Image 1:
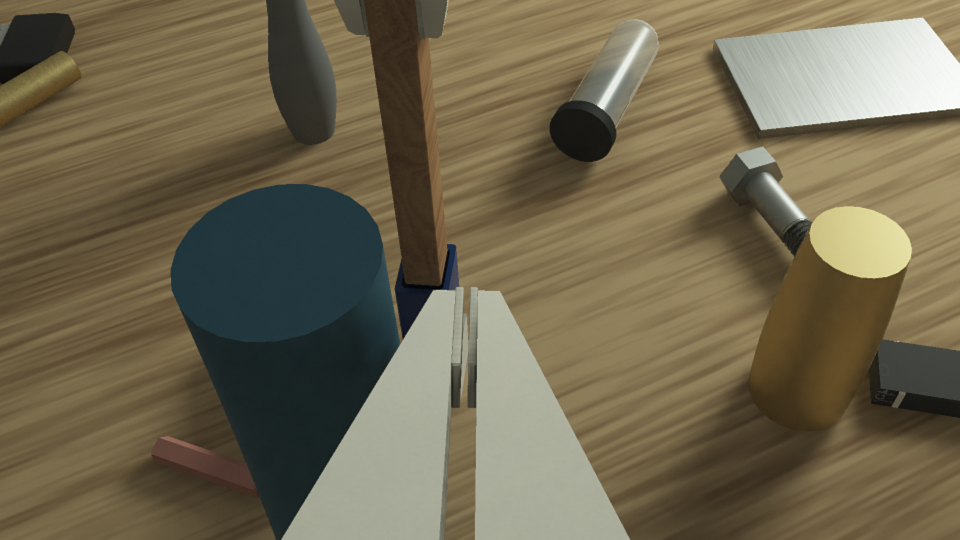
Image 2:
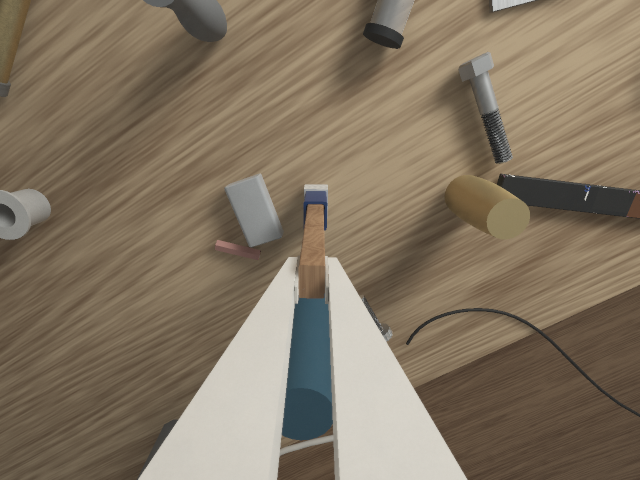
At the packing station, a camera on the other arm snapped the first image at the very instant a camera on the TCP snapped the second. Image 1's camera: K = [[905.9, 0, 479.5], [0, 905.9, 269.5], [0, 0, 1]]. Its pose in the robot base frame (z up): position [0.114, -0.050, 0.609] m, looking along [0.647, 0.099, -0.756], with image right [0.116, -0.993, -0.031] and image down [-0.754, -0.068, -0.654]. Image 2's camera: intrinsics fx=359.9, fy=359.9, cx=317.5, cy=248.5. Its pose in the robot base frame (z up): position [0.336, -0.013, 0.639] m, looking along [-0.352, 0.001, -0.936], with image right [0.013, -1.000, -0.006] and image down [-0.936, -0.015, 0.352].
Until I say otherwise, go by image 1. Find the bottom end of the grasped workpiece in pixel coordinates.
(426, 265)
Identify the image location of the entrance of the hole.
(425, 267)
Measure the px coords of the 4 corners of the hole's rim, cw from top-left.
(410, 246), (449, 248), (442, 289), (401, 287)
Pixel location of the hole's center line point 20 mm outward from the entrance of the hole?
(420, 217)
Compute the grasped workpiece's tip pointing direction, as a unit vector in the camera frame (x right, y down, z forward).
[0.03, 0.65, 0.76]
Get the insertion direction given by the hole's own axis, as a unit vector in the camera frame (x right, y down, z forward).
[0.03, 0.65, 0.76]
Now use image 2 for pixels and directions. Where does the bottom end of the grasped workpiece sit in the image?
(315, 215)
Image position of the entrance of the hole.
(315, 216)
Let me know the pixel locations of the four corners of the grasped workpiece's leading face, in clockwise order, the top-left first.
(307, 204), (323, 204), (323, 226), (307, 225)
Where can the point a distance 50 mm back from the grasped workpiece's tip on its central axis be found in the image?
(313, 242)
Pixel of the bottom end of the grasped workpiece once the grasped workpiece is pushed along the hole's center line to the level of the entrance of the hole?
(315, 215)
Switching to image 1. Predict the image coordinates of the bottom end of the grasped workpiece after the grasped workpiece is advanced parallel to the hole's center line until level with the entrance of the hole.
(426, 266)
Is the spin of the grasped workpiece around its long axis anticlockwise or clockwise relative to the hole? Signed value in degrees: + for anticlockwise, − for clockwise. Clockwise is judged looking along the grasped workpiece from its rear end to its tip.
0
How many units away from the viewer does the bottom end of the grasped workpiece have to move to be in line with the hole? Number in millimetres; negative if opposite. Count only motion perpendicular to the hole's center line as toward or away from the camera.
-0.5
